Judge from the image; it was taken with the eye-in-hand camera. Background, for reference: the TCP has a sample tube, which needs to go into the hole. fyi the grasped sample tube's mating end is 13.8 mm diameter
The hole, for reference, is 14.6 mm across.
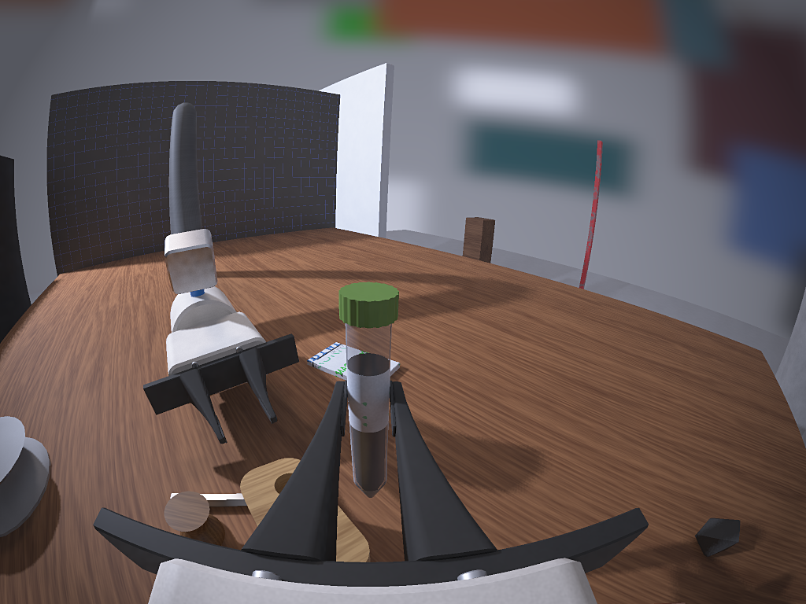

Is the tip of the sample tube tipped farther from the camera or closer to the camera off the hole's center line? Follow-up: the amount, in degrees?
0°
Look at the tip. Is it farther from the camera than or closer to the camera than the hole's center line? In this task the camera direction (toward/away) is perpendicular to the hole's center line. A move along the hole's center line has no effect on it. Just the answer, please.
Closer
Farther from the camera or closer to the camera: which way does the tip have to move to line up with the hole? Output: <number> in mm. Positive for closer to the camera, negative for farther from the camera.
-14
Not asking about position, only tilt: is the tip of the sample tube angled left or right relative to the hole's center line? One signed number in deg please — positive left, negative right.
0
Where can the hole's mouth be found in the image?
(289, 484)
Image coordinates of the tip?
(370, 494)
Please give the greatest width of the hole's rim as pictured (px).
30 px
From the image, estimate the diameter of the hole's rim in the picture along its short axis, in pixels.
23 px
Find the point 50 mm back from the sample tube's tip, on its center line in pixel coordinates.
(368, 411)
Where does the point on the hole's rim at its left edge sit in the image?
(274, 485)
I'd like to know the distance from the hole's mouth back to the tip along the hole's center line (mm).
3 mm
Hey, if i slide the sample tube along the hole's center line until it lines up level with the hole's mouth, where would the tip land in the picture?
(370, 499)
